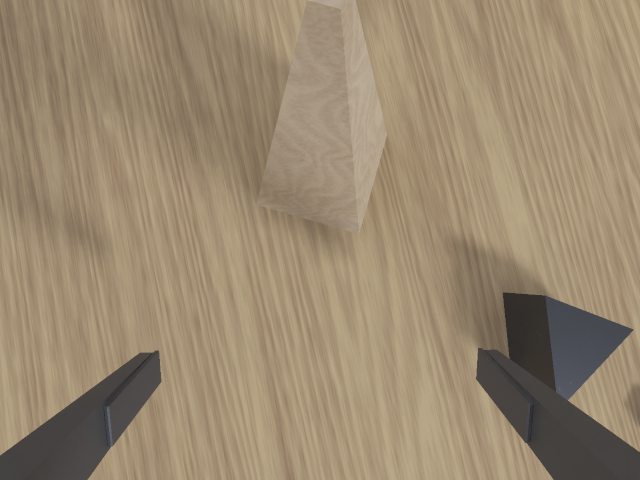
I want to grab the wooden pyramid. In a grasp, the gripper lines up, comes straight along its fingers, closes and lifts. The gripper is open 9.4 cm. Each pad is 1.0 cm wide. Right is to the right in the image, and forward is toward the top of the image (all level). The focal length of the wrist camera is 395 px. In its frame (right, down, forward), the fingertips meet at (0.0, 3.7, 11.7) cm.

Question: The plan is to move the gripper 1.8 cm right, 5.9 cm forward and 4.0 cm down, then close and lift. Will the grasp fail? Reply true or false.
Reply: false
